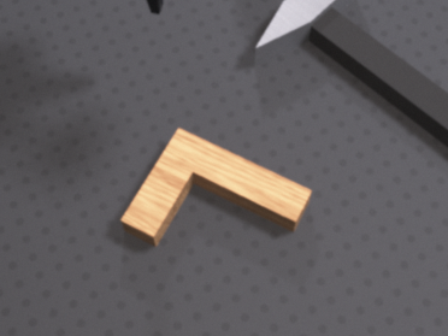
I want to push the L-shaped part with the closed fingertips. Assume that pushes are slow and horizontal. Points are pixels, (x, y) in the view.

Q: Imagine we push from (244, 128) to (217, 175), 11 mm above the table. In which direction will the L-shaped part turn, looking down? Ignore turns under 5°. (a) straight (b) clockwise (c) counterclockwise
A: a
